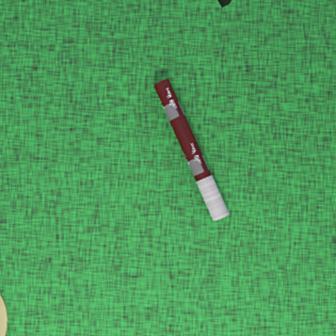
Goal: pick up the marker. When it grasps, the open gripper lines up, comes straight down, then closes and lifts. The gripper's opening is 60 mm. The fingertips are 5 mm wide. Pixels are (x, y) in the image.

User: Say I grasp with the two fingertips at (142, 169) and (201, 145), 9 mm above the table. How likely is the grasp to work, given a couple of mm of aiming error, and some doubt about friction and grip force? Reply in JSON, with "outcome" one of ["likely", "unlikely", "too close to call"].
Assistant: {"outcome": "too close to call"}
